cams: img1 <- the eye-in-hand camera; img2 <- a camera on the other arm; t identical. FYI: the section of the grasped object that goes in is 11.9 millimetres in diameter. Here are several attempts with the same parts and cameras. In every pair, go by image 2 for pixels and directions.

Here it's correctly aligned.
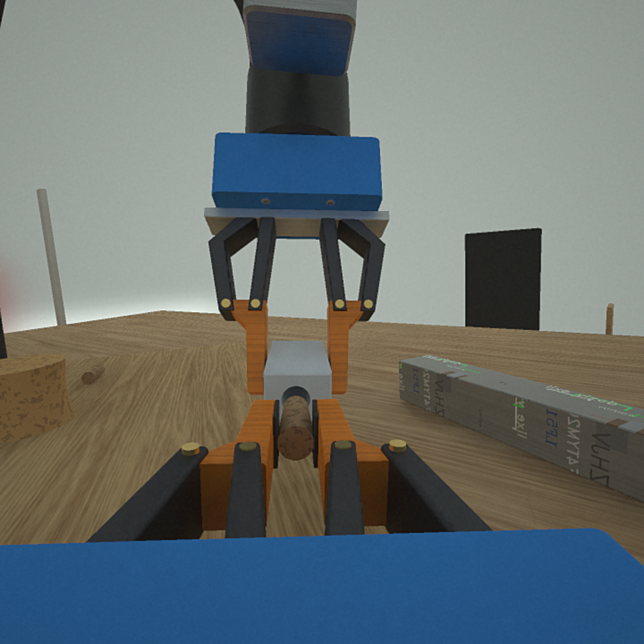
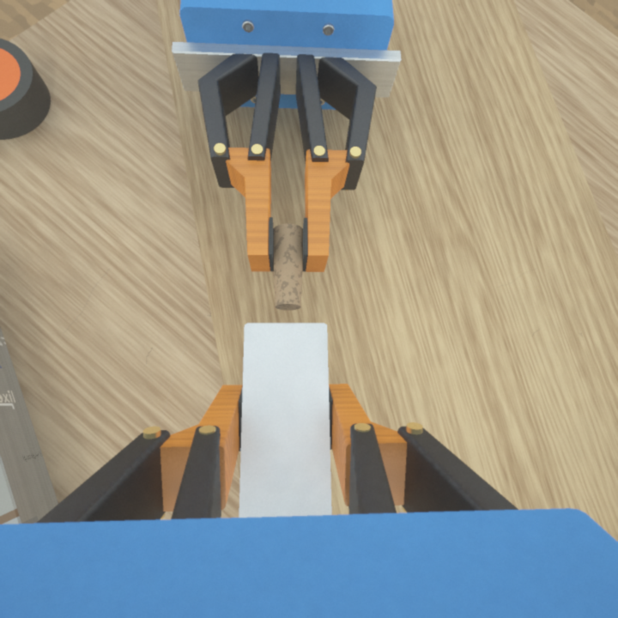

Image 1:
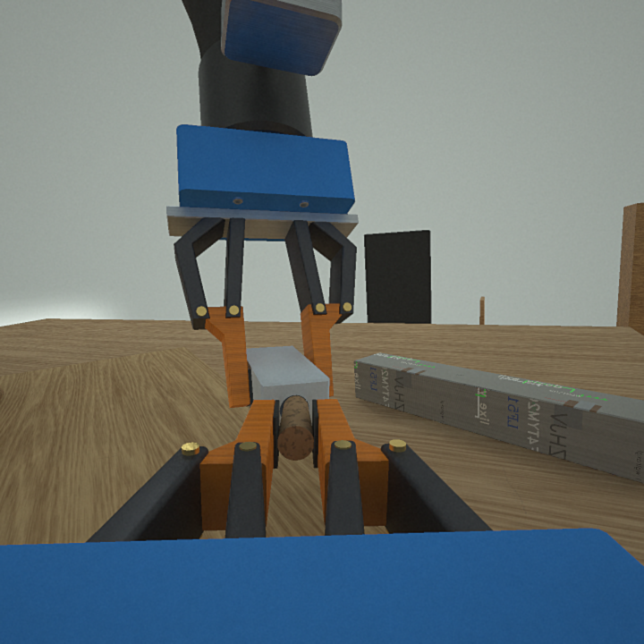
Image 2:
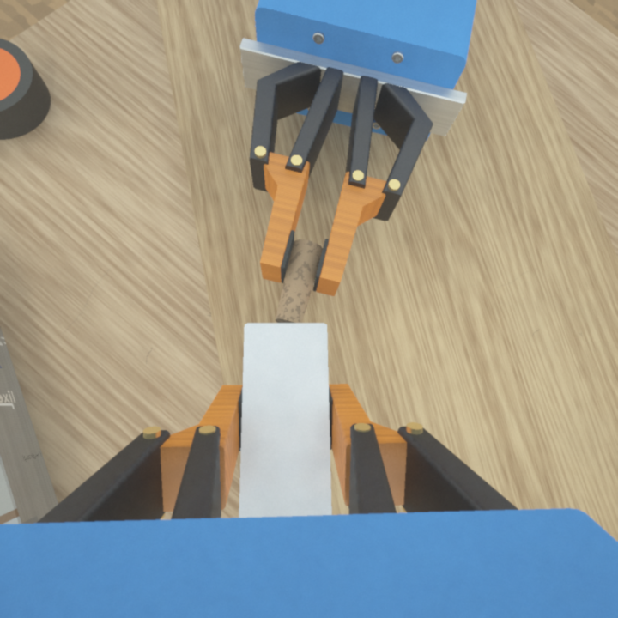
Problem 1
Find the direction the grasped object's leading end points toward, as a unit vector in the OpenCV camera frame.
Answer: [-0.24, 0.94, -0.26]

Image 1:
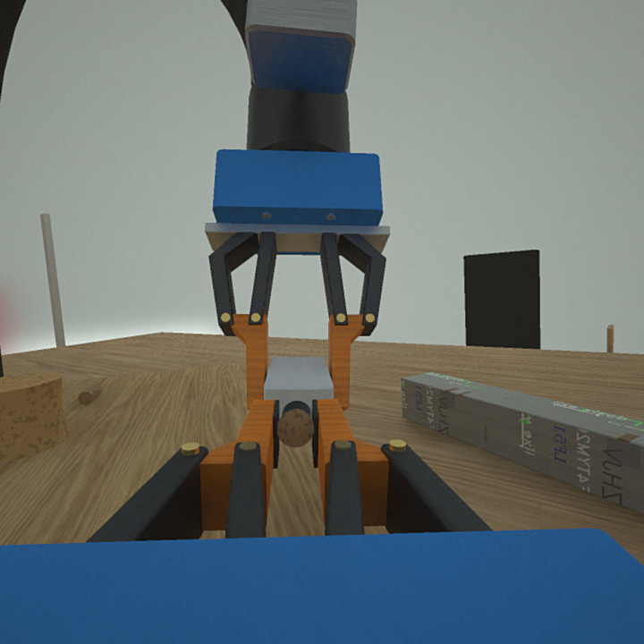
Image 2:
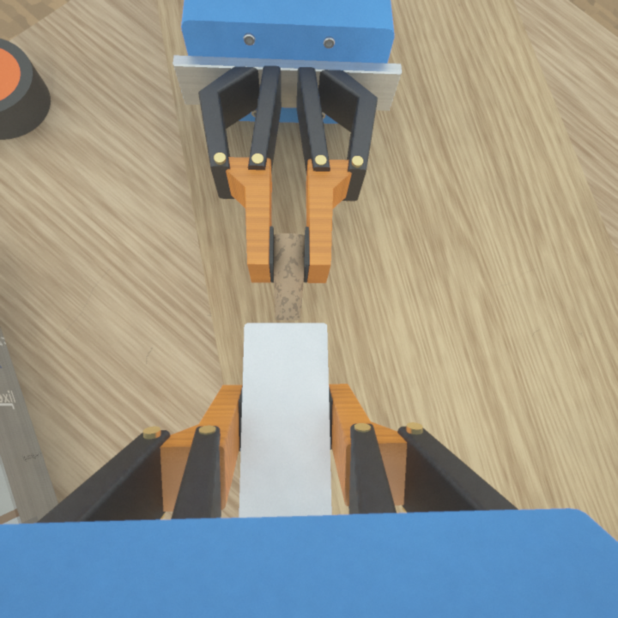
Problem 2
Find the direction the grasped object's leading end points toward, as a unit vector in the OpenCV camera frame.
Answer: [-0.02, 1.00, 0.03]

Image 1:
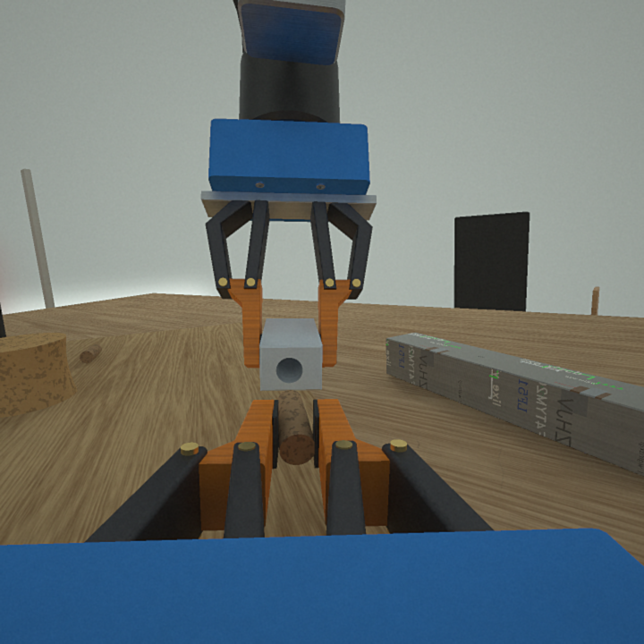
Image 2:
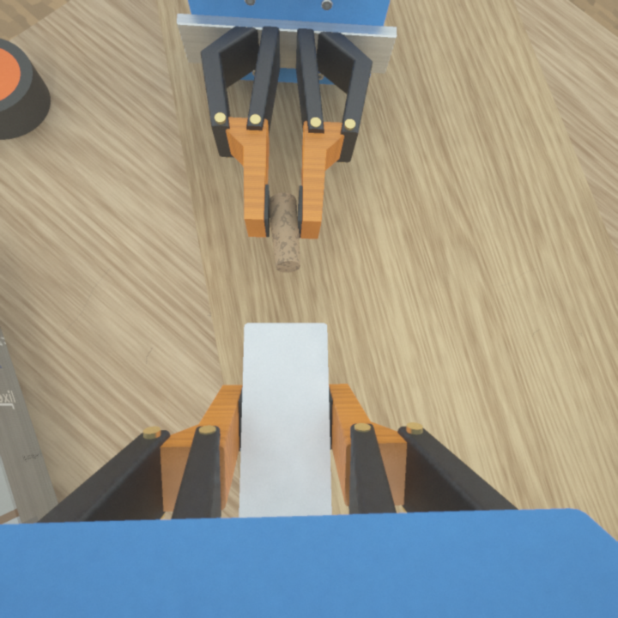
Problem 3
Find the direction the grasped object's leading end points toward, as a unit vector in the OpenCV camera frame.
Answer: [0.10, 0.92, -0.37]

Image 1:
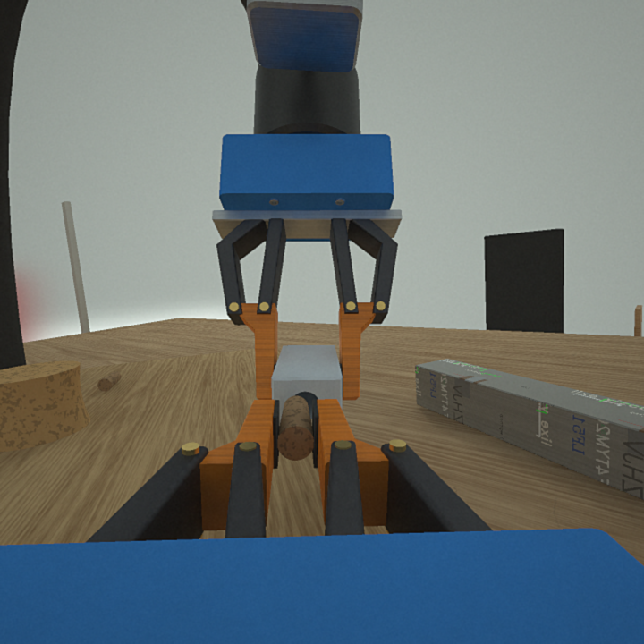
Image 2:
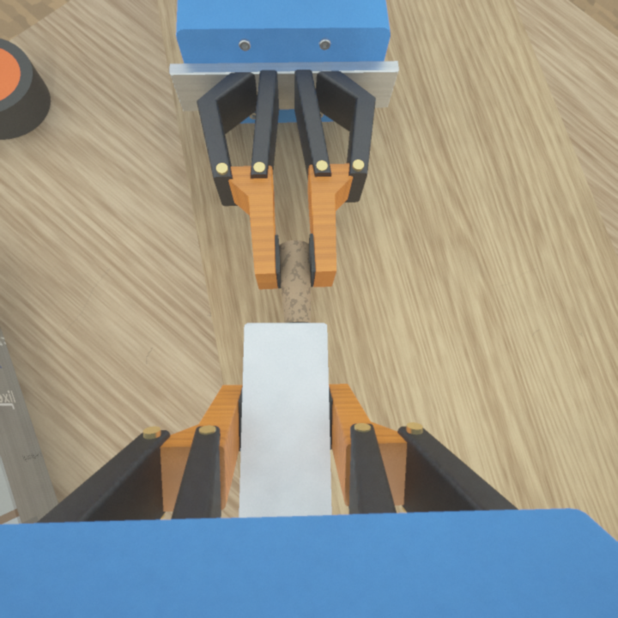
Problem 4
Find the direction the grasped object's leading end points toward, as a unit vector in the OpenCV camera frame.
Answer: [0.06, 0.96, -0.26]

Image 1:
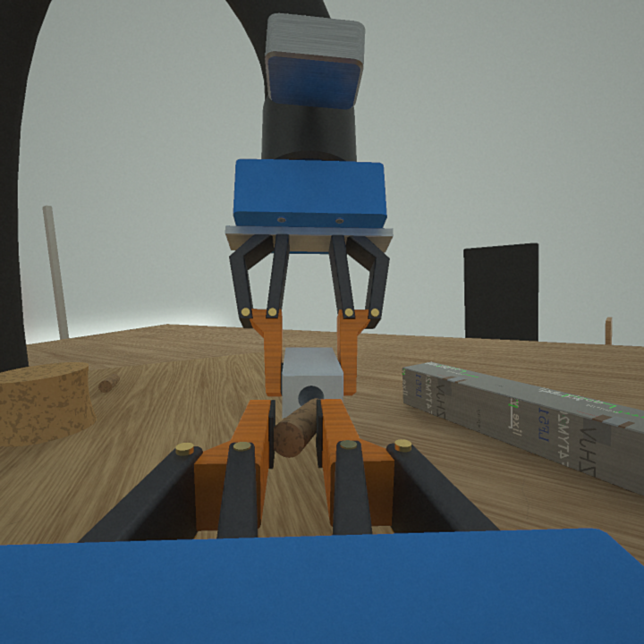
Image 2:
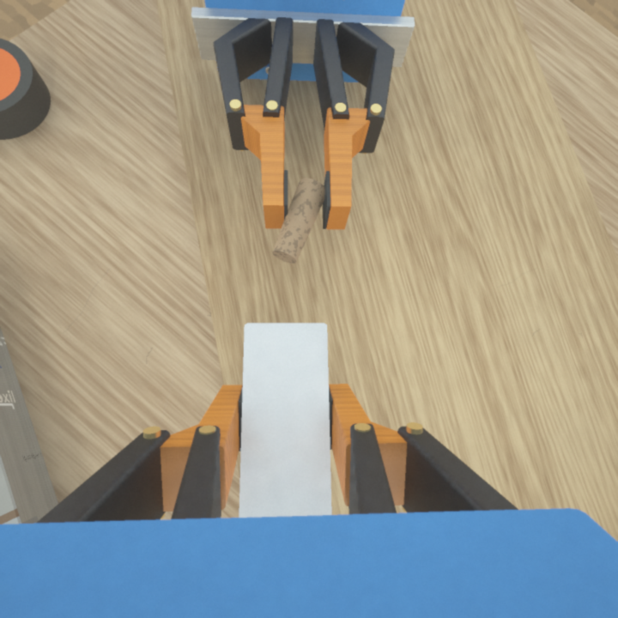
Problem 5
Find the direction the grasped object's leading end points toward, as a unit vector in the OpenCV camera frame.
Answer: [-0.35, 0.91, -0.24]
